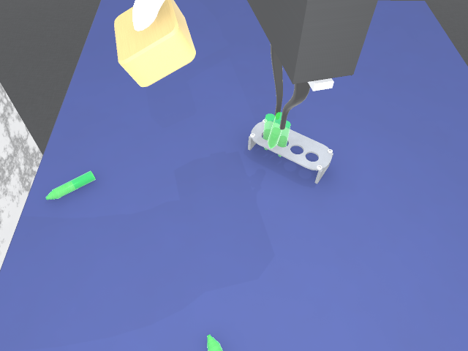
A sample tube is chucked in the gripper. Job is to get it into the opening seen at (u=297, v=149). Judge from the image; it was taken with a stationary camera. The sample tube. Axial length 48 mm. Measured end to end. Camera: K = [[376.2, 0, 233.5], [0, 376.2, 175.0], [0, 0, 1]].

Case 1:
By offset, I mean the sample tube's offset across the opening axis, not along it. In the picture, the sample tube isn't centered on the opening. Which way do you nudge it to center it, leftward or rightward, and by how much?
Rightward, 26.2 mm
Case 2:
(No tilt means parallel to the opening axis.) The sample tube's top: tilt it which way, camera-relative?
Away from the camera.
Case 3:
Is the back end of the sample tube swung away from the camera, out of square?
No
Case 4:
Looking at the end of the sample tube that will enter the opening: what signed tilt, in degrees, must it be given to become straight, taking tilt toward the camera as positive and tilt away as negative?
5°
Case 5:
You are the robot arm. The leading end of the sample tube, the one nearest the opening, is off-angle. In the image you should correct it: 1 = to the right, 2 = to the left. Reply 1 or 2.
1
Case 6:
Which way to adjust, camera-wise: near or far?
Far.
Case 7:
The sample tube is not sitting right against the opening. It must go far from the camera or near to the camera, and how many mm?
Far from the camera, by 9.5 mm.
